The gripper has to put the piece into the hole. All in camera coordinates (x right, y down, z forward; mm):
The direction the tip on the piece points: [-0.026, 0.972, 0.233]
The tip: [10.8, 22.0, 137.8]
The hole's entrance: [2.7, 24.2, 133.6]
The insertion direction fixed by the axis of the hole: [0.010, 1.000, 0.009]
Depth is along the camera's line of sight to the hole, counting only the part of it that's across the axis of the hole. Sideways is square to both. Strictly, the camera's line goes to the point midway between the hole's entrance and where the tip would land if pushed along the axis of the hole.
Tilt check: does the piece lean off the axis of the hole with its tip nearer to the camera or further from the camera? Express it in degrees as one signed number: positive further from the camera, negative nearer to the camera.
+13
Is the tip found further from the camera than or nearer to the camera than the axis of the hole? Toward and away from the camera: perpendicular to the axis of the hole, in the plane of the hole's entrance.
further
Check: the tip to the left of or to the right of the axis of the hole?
right
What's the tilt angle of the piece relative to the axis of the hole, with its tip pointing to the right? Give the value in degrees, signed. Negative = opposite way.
-3
